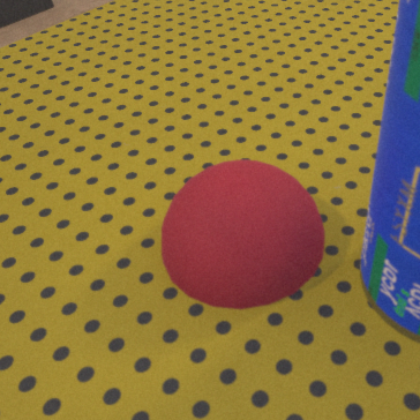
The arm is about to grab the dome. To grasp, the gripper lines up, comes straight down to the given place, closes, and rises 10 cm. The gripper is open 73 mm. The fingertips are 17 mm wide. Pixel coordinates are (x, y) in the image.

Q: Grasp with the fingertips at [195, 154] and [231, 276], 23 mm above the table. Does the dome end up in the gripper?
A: No.
